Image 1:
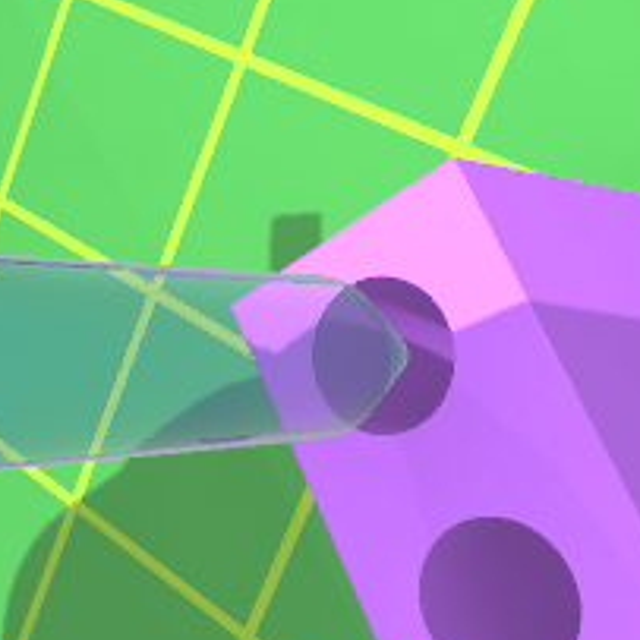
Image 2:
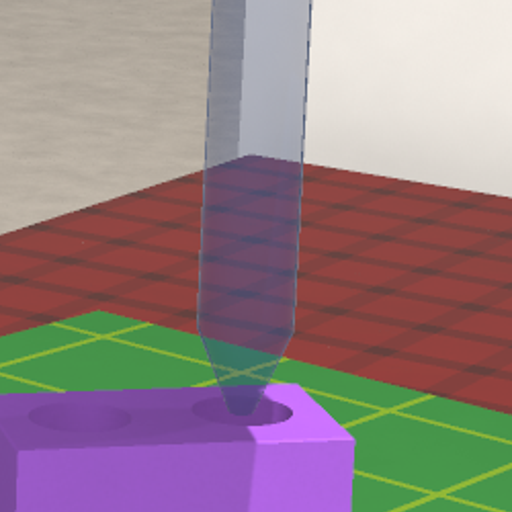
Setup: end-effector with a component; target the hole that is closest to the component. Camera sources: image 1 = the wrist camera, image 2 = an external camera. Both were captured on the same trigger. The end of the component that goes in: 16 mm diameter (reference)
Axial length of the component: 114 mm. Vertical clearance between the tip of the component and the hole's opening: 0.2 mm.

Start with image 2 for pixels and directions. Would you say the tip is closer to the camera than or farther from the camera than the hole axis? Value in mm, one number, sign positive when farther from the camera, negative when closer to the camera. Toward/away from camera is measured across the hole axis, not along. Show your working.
Image 2: tip at [241, 412], hole at [242, 410]
Image 1: tip at [391, 355], hole at [380, 355]
Let g be the gap along the axis, d the offset away from image 2's camera, and s the offset to the right in image 2
s ≈ -0.2 mm
In image 2 it looks -0.2 mm out along the axis: 0.96 g + 0.29 d = -0.2
In image 1 it looks -1.1 mm out along the axis: 0.5 g + 0.86 d + 0.14 s = -1.1
Solving: g = 0.2 mm, d = -1.4 mm
Final answer: -1.4
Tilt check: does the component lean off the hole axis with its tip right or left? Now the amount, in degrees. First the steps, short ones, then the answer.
Tip at [241, 412]
50 mm back along its center line: [256, 115]
If it were straight, that would be at [256, 115]
The difference has a component of 0.0 px right
At about 6.21 px/mm, that's 0.0 / 6.21 = 0.0 mm
Its tail end leans asin(0.0 / 50) = 0° that way
Final answer: 0°
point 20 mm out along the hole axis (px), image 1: [272, 357]
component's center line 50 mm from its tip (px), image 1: [68, 361]
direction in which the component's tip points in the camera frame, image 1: [0.70, 0.00, 0.72]
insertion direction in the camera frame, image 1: [0.70, 0.00, 0.72]
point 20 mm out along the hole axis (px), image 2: [248, 294]
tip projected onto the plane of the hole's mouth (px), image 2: [240, 413]
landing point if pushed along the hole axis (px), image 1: [391, 355]
